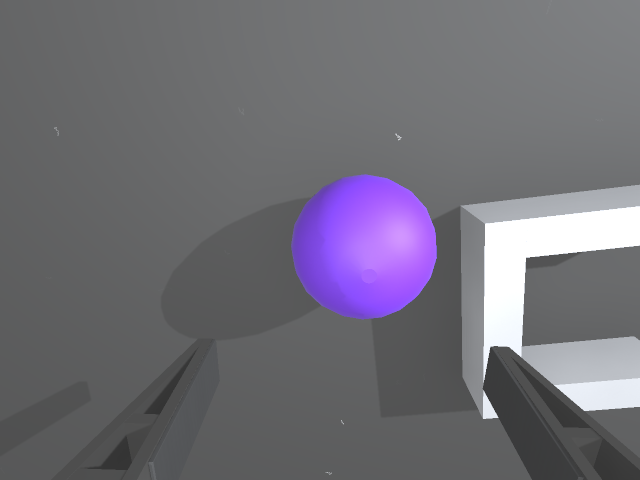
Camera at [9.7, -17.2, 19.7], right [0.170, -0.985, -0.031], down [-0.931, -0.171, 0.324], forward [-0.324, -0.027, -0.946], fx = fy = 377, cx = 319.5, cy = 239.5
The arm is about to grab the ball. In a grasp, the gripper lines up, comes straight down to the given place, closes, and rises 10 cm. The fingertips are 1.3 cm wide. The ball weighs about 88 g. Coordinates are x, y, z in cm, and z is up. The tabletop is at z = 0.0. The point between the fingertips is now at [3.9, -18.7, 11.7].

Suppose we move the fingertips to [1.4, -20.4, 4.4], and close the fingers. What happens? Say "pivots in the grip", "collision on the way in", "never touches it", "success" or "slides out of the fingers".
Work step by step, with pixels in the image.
Open fingertips: [294, 310] and [441, 314]
Their height above the table: 4.4 cm
Way in: clear.
The fingers overlap it by 1.3 cm from their tips.
They meet a corner or a slope.
That's too steep for friction to hold.
Answer: slides out of the fingers

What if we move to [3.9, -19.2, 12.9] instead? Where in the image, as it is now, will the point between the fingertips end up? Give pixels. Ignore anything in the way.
[373, 400]

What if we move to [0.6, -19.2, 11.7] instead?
[343, 463]

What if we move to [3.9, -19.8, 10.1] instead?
[384, 334]

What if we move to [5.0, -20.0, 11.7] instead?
[412, 337]

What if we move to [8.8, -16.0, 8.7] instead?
[284, 135]
